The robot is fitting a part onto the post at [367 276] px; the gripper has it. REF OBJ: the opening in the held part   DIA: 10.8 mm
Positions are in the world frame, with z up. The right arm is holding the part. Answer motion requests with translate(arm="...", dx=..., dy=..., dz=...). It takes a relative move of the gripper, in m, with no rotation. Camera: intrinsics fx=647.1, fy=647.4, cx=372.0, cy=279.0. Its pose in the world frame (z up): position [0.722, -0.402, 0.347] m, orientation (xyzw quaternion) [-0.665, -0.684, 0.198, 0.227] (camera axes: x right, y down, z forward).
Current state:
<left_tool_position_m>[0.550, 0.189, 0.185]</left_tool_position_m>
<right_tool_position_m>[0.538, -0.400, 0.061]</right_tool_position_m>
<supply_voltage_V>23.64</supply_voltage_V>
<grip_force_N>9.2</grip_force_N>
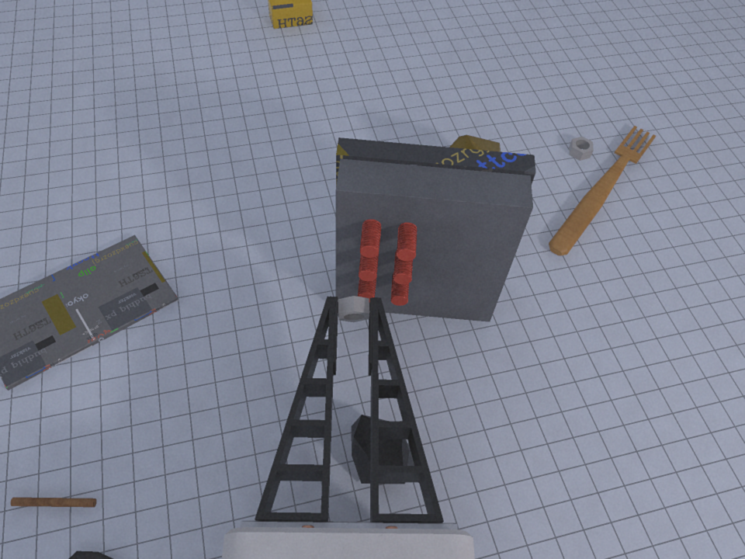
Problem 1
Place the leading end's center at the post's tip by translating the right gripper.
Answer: translate(arm="right", dx=-0.014, dy=0.007, dz=0.004)
